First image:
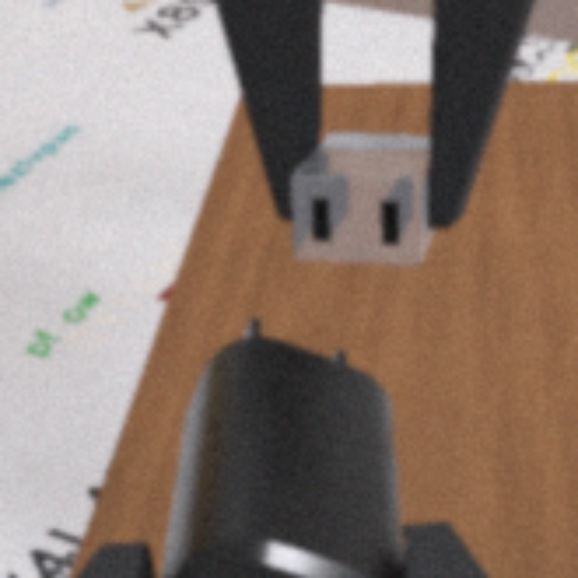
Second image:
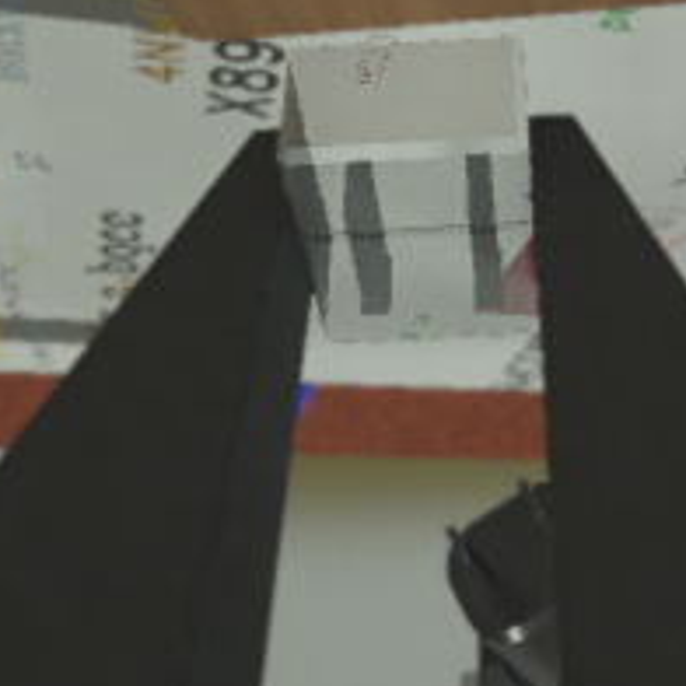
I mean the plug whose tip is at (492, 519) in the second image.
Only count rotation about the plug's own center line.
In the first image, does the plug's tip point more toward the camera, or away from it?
away
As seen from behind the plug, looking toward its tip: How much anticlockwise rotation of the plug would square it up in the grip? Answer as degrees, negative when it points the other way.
27
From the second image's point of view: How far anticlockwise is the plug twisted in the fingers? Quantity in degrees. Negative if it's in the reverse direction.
27
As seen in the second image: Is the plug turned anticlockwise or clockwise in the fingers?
anticlockwise
